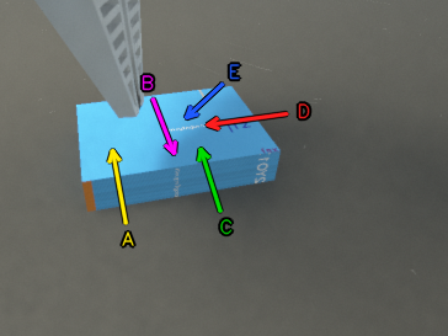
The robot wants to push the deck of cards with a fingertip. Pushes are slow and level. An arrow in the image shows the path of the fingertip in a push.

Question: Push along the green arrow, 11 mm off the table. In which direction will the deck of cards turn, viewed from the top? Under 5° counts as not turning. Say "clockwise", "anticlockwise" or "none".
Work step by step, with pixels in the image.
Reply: The push goes from [220, 210] to [200, 149].
In the image, it goes mostly up.
The center of mass is at [169, 140].
The push's line passes right of the center of mass.
Pushing up, right of the center of mass, turns it counterclockwise.
Answer: anticlockwise
